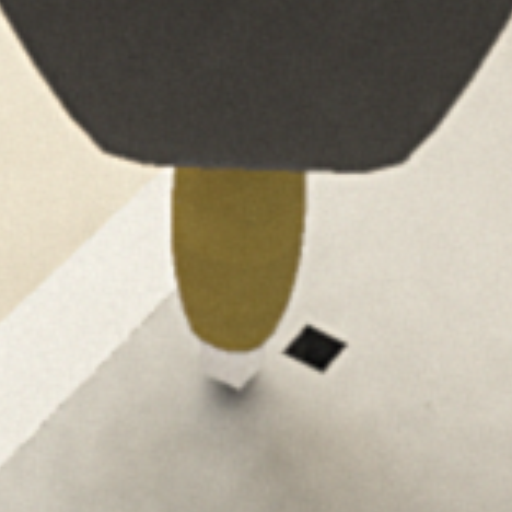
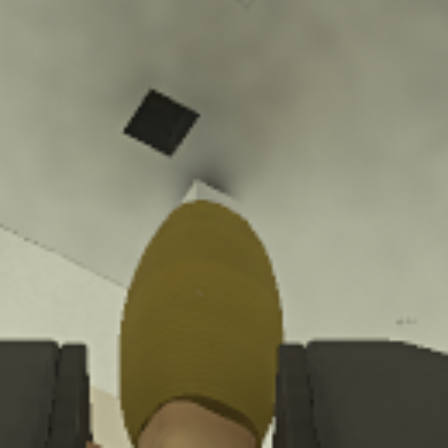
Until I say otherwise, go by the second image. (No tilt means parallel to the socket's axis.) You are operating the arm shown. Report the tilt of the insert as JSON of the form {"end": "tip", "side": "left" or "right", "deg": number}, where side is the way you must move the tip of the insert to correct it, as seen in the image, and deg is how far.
{"end": "tip", "side": "left", "deg": 2}
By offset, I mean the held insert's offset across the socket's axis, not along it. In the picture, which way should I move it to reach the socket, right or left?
left
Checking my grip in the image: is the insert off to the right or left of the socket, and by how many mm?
Right, 3.9 mm
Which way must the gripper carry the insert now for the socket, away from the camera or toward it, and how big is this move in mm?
Toward the camera, 8.0 mm.
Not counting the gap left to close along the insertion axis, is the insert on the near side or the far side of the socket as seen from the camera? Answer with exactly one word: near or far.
far
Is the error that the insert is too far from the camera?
Yes
